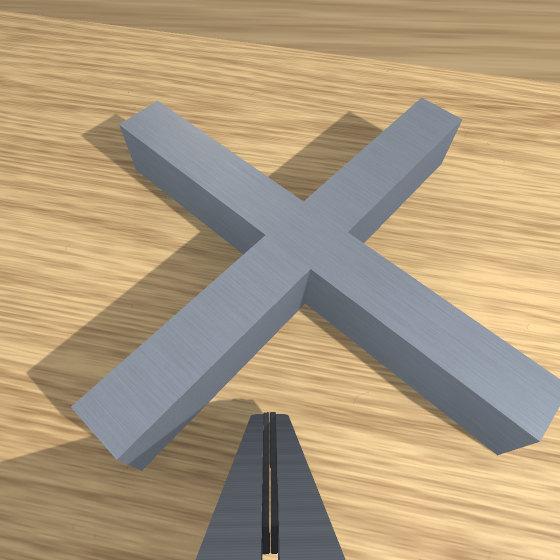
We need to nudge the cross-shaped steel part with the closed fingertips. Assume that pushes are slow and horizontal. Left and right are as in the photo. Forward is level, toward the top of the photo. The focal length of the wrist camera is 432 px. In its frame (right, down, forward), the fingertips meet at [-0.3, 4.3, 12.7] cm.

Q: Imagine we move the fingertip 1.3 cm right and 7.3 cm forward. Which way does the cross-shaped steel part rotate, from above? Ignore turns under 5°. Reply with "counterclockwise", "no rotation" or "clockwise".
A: no rotation

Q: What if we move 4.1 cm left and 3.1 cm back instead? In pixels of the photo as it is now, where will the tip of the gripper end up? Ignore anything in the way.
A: [107, 547]
